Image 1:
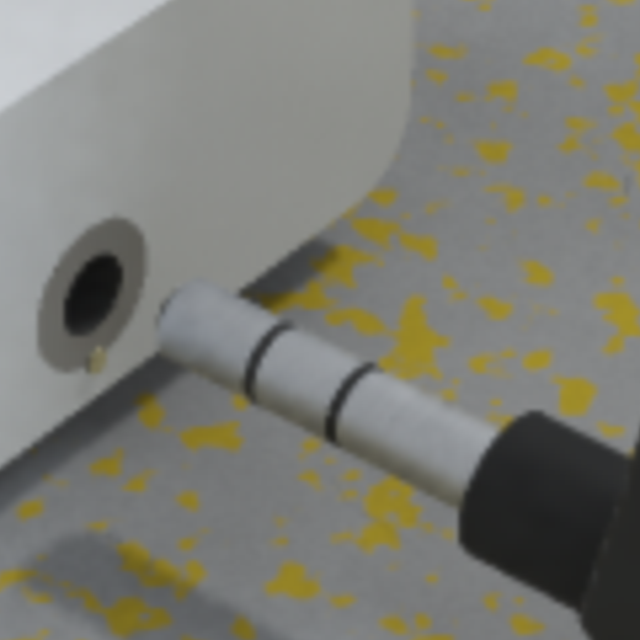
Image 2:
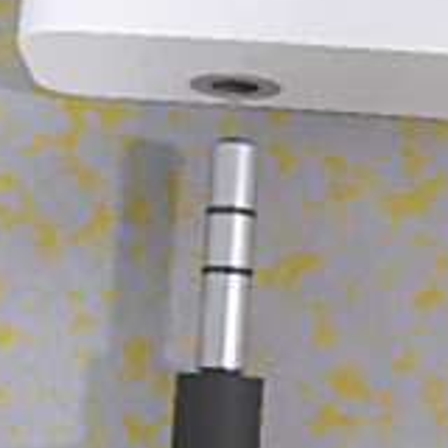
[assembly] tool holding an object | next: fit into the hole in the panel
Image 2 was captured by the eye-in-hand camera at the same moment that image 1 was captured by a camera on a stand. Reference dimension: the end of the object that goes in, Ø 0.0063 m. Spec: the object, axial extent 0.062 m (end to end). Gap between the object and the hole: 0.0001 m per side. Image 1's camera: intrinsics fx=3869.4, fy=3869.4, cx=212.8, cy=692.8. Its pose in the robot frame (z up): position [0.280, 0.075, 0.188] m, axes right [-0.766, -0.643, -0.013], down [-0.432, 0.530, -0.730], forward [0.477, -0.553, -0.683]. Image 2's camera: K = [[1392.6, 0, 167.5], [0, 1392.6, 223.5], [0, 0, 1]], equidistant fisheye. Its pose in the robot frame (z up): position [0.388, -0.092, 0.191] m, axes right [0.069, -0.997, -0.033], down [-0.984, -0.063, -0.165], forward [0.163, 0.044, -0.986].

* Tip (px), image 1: (176, 313)
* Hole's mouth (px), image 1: (92, 295)
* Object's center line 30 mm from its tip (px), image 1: (506, 484)
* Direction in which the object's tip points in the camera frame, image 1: [-0.76, -0.44, 0.47]
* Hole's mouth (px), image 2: (235, 86)
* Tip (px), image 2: (236, 141)
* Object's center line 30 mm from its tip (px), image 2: (220, 375)
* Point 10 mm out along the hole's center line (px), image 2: (230, 161)
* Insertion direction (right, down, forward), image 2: [0.07, -0.98, 0.16]
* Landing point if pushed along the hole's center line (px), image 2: (239, 83)
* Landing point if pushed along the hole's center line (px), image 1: (96, 273)

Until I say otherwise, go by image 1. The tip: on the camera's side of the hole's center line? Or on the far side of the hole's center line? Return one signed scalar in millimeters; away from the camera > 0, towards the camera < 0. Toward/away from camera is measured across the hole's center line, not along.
-0.9

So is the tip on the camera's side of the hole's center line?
Yes

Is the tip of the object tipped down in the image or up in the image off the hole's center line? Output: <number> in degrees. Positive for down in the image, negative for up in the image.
0

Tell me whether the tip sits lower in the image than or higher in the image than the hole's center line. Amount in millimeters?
Higher, 1.6 mm

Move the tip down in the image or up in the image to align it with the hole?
Down
